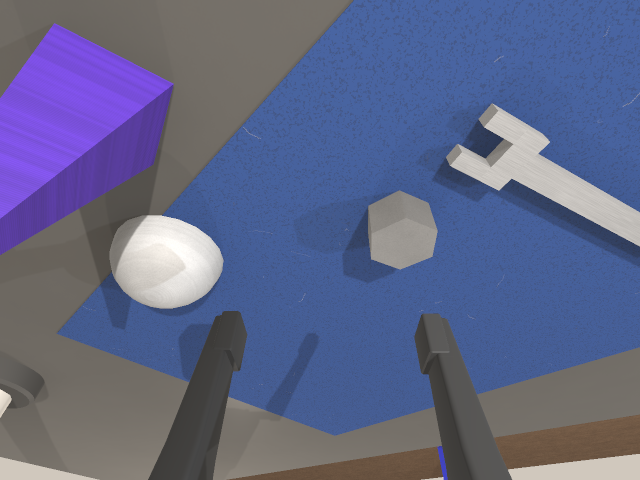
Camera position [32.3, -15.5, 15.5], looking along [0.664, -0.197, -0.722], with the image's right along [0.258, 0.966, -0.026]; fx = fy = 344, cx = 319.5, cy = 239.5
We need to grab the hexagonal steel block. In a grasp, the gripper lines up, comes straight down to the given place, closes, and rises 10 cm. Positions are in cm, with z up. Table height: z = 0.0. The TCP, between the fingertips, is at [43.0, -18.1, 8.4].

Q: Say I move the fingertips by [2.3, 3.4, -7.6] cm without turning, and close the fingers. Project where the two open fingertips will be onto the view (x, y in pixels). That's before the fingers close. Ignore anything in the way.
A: [341, 220] and [457, 220]

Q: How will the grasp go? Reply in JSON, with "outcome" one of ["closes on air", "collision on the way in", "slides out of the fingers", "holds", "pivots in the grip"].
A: {"outcome": "holds"}

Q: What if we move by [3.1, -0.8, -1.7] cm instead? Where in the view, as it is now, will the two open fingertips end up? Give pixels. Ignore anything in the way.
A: [261, 329] and [397, 331]

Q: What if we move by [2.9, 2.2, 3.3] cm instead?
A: [319, 444] and [507, 448]

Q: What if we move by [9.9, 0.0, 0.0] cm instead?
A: [315, 417] and [429, 420]

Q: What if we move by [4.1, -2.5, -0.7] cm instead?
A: [232, 362] and [366, 364]
